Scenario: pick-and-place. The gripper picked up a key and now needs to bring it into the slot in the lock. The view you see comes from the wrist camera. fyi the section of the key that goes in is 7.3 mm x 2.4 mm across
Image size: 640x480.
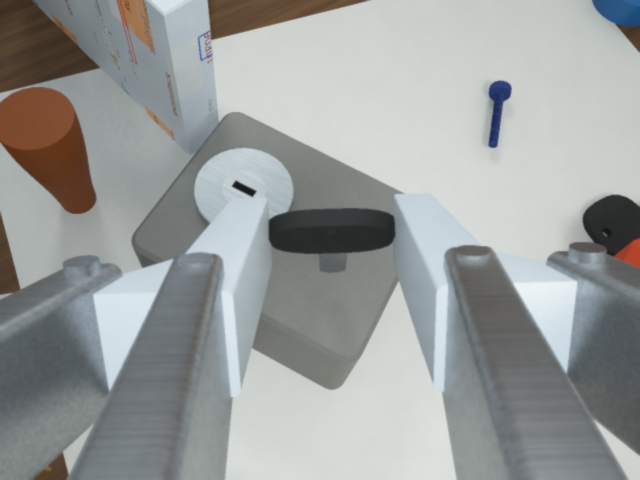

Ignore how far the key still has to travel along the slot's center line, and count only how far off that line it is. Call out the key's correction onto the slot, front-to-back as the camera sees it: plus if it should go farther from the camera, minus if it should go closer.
+25.3 mm
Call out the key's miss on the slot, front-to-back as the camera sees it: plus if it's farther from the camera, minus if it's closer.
-25.3 mm
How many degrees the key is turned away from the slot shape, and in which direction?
29° counterclockwise
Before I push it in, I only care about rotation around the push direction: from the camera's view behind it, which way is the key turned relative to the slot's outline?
Counterclockwise
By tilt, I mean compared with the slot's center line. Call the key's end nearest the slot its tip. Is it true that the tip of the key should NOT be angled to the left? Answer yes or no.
no
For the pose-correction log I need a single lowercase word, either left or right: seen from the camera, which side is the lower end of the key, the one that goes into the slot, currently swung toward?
right
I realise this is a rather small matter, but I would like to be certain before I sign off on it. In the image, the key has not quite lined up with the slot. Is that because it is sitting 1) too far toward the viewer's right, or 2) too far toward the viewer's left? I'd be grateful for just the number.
1
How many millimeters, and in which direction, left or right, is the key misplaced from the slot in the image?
28.0 mm, right
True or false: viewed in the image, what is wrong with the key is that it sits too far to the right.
True
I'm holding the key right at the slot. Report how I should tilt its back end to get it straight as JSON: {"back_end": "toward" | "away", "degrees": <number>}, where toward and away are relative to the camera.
{"back_end": "away", "degrees": 13}
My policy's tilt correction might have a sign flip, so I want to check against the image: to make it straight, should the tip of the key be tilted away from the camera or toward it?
The tip should be tilted toward the camera.
